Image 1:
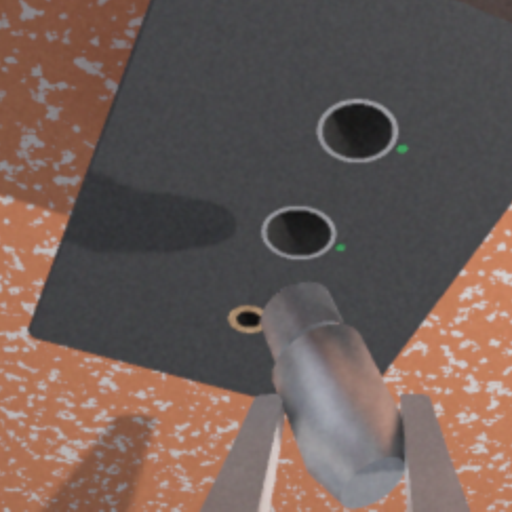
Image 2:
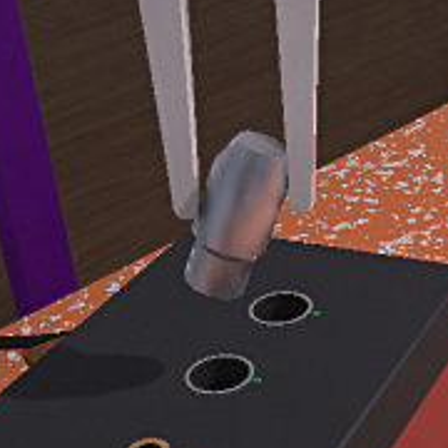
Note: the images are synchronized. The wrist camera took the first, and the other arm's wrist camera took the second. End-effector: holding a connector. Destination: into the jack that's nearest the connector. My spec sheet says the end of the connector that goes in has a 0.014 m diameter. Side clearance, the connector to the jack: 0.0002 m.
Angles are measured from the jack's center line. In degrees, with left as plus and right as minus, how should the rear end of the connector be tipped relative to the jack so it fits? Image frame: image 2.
+24°

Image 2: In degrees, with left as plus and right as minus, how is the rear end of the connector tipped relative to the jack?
-24°

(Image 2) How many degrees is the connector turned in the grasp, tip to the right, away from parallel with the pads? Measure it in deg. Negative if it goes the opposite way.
-24

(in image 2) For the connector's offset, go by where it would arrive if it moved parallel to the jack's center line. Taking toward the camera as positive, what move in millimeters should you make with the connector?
3.2 mm

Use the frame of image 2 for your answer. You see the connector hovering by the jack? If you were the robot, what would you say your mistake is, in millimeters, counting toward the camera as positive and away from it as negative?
-3.2 mm

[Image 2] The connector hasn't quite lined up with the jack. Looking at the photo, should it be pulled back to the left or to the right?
It should be pulled back to the left.

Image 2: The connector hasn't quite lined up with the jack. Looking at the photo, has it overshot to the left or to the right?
It has overshot to the right.

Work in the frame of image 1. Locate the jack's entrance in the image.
[298, 233]

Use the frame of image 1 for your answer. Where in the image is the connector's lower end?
[292, 302]

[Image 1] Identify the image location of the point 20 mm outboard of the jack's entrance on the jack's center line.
[291, 309]

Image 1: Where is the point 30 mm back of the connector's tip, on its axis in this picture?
[353, 439]

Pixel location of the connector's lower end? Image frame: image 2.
[211, 289]

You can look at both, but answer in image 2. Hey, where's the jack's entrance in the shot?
[219, 373]

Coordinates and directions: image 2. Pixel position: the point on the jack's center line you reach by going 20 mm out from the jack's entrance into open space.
[208, 300]

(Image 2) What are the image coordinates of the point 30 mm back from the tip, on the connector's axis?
[251, 175]

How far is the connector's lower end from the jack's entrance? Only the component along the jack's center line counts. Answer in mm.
20.8 mm

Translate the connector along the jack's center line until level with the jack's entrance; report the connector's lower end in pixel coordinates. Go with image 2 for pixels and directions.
[222, 365]

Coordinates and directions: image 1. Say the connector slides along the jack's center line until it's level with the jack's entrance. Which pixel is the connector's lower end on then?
[300, 222]

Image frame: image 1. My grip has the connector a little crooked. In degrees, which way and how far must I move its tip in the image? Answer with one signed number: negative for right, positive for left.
-24°

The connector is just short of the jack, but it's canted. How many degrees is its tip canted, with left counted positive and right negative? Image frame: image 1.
+24°
